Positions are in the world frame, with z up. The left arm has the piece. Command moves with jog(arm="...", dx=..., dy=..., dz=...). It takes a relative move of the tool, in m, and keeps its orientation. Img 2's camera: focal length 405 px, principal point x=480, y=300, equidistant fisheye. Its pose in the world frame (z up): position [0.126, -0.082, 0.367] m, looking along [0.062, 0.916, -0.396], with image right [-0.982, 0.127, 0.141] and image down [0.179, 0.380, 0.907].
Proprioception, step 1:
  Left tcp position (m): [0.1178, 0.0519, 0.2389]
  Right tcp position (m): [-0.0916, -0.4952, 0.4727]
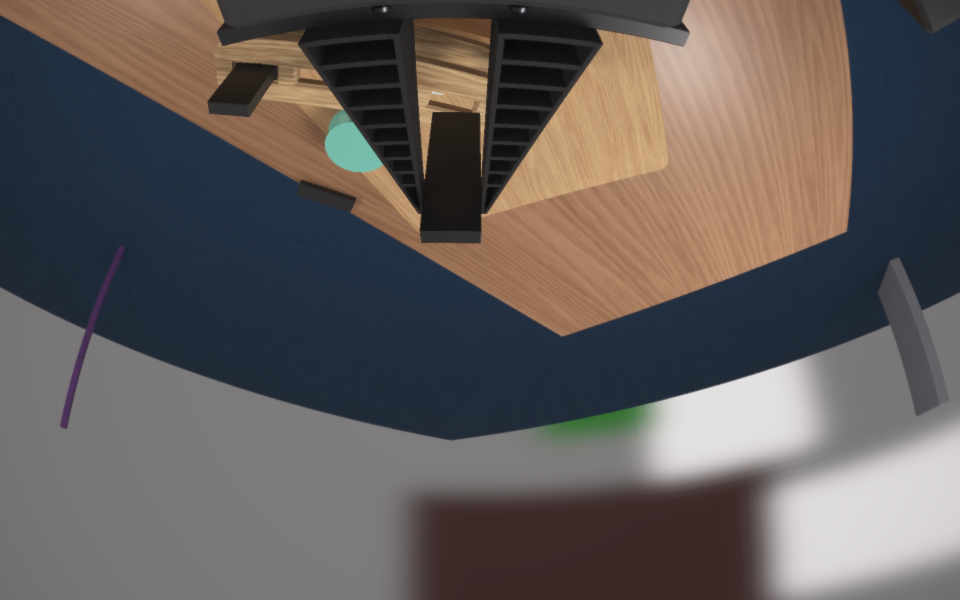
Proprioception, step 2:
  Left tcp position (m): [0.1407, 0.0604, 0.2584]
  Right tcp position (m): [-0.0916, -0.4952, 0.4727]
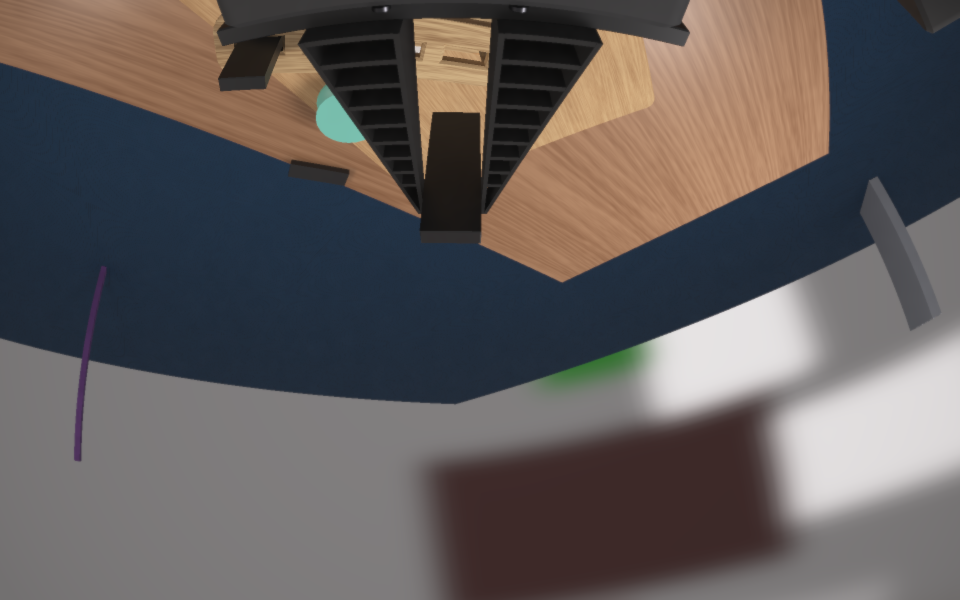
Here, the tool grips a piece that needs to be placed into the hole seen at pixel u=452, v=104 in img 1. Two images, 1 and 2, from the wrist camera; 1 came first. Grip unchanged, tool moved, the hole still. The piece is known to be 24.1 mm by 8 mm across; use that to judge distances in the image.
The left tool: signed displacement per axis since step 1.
[0.0229, 0.0085, 0.0195]
